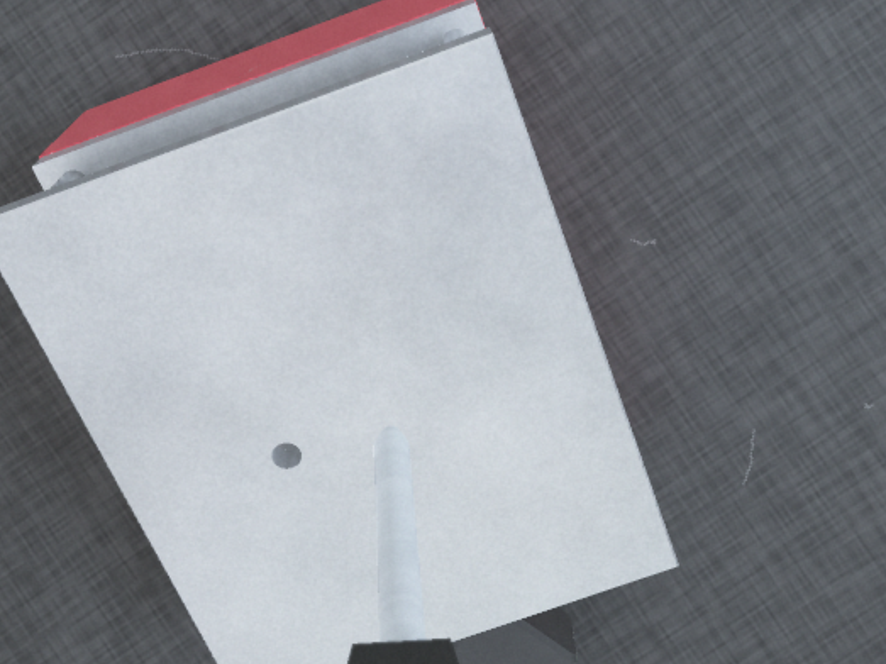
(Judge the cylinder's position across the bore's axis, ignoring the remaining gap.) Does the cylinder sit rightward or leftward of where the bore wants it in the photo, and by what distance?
Rightward, 15 mm

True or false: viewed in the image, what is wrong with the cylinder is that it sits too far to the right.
True

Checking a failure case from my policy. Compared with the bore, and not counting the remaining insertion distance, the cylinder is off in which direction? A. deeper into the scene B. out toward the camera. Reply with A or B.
B
